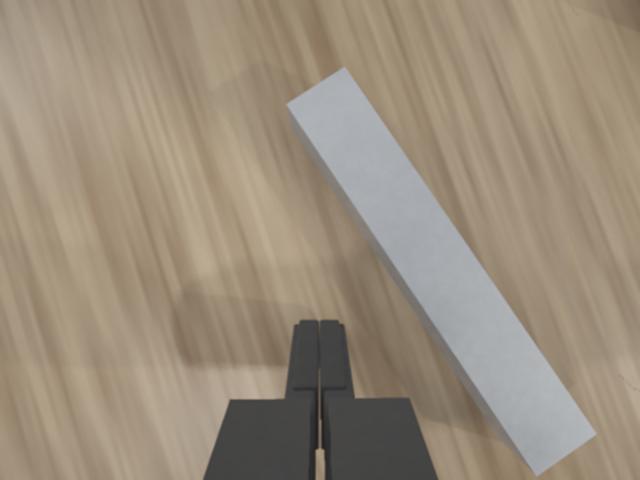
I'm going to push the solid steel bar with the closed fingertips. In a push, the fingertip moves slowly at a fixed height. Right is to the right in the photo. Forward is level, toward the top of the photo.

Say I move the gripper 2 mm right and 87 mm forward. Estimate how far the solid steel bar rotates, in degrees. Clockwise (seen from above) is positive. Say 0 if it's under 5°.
15

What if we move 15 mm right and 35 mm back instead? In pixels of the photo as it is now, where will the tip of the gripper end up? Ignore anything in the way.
[362, 448]

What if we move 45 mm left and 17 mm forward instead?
[190, 295]

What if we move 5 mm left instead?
[304, 345]

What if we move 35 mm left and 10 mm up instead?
[208, 352]
